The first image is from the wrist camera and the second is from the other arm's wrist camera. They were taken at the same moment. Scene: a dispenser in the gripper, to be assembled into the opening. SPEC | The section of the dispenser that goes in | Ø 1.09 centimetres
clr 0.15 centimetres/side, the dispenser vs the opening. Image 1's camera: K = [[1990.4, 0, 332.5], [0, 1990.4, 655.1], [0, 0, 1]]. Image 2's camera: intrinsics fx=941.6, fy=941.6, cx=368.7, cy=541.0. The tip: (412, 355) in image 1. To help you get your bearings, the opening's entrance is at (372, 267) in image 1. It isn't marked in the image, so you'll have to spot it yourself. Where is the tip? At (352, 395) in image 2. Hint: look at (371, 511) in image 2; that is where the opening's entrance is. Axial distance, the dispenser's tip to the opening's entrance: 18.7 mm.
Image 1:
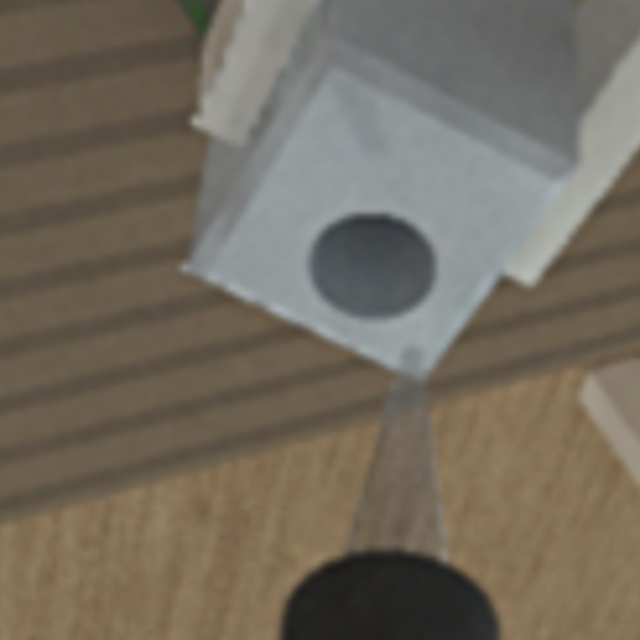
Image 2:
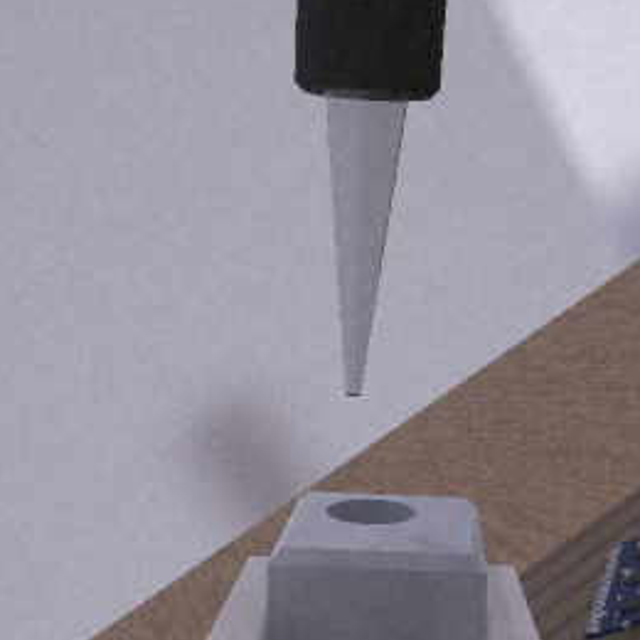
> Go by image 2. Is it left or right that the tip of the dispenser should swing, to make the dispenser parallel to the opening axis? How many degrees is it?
2° right

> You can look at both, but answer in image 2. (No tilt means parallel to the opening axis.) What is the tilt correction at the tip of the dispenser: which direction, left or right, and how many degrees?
Right, 2°

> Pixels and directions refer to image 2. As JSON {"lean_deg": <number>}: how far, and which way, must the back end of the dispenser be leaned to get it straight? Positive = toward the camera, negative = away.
{"lean_deg": -2}

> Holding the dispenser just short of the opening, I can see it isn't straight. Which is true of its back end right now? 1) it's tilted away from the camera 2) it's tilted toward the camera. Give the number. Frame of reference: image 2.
2

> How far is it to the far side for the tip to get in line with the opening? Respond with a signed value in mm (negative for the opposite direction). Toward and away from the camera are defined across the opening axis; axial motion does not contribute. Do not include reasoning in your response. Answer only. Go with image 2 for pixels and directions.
5

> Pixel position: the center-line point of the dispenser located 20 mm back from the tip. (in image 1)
(402, 482)

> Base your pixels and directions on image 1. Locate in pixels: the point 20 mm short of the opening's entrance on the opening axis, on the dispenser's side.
(362, 385)

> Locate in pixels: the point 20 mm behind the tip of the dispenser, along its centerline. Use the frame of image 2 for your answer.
(359, 249)

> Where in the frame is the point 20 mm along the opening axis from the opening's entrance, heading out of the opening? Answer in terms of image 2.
(374, 381)

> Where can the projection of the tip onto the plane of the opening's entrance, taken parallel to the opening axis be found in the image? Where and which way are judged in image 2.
(350, 519)

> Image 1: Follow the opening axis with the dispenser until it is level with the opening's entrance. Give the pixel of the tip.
(419, 245)

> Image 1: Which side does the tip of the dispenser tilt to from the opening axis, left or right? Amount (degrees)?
1° right

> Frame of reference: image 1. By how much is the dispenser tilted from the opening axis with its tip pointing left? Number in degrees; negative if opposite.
-1
